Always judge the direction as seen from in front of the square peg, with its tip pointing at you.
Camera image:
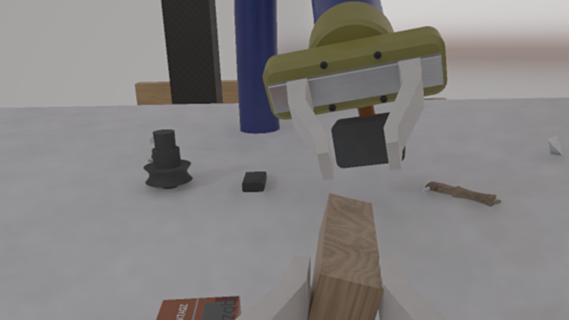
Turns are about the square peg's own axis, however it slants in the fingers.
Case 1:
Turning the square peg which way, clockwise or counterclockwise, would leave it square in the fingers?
clockwise
